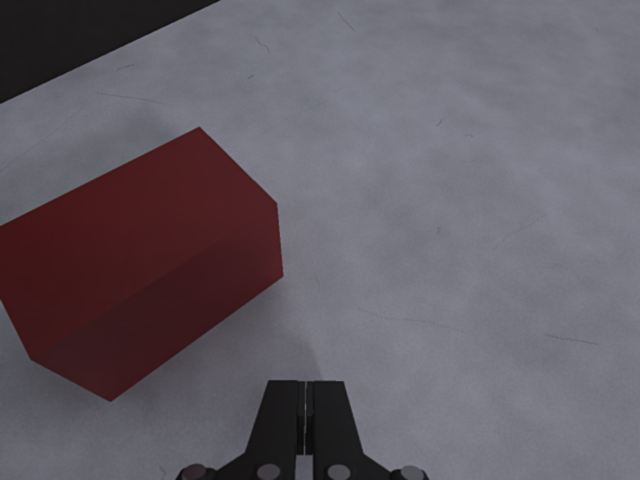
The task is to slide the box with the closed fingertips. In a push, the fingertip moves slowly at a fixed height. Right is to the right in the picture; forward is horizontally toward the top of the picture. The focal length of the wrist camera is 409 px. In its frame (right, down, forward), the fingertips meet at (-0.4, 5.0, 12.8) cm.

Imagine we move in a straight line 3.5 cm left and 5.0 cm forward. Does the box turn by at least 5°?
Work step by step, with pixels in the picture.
The push goes from (305, 399) to (215, 260).
In the picture, it goes mostly up.
The center of mass is at (155, 261). Projected to the push's height, it's at (168, 282).
The push's line passes right of the center of mass.
Pushing up, right of the center of mass, turns it counterclockwise.
Answer: Yes
